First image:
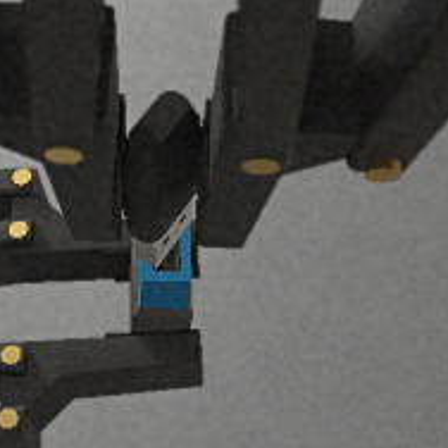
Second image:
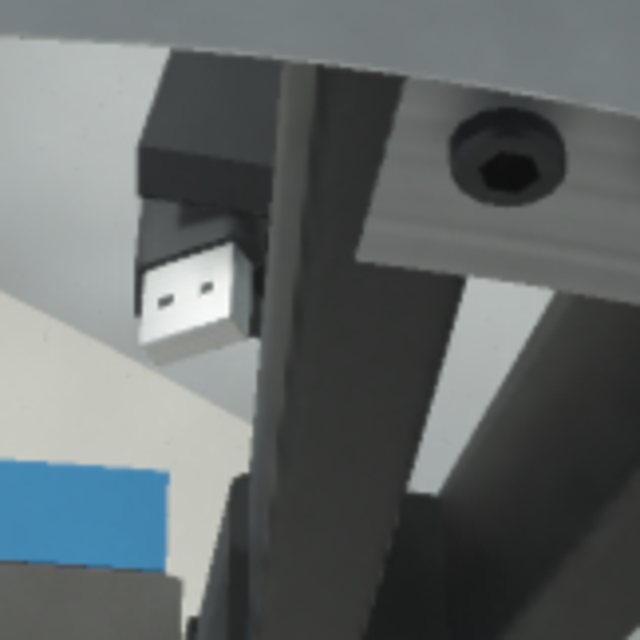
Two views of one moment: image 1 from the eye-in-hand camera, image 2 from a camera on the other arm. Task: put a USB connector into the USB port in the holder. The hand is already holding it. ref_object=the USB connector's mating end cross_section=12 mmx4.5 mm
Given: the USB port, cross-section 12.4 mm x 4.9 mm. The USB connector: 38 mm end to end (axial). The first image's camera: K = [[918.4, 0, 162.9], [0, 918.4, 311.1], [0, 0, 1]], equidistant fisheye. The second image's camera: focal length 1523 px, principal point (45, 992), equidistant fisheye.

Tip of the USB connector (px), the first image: (164, 237)
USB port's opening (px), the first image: (166, 243)
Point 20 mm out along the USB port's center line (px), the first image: (173, 192)
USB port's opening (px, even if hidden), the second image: (80, 496)
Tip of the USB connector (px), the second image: (193, 343)
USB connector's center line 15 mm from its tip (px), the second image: (199, 250)
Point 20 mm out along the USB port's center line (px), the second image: (89, 362)
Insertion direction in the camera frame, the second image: [-0.06, 0.93, -0.37]
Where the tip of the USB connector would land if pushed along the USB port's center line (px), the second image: (191, 493)
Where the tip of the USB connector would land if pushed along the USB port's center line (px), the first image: (157, 292)
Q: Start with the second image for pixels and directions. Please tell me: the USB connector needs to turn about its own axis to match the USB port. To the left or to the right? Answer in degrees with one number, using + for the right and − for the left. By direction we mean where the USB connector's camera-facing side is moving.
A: 35
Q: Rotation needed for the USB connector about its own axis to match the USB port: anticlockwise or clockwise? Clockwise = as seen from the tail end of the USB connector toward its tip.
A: Anticlockwise
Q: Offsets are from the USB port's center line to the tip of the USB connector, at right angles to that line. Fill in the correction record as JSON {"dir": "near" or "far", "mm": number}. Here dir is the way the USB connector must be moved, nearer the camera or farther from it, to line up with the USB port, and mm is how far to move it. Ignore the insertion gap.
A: {"dir": "far", "mm": 1.3}
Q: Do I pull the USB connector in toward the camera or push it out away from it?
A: Push it out away from the camera, 1.3 mm.
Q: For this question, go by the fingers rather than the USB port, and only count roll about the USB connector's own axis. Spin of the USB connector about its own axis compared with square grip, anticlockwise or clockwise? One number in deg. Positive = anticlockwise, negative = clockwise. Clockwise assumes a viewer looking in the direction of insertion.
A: -32
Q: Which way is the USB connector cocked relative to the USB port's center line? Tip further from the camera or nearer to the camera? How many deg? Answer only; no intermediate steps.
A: Further, 5 degrees
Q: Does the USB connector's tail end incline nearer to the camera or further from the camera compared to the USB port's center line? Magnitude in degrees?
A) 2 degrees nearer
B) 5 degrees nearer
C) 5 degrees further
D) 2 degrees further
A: B
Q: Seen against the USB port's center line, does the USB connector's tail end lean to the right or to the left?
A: Right
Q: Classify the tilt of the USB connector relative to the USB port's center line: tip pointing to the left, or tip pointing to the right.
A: Left
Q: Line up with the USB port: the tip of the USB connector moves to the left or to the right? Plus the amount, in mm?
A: Left, 11.5 mm
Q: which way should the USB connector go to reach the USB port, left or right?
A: left
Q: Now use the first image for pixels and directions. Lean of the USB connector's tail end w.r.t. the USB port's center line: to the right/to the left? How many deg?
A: Left, 5 degrees
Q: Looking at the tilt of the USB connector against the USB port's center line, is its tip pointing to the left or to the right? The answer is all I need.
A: Right
